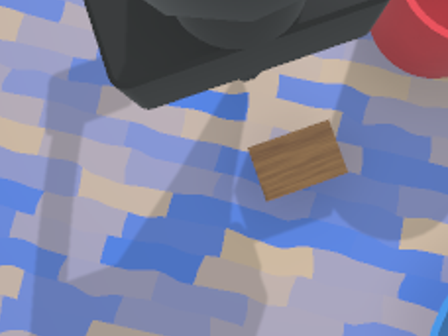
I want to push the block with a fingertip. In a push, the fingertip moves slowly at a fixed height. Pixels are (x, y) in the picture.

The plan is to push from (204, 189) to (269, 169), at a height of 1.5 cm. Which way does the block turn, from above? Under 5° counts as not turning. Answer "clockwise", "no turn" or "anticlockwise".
no turn
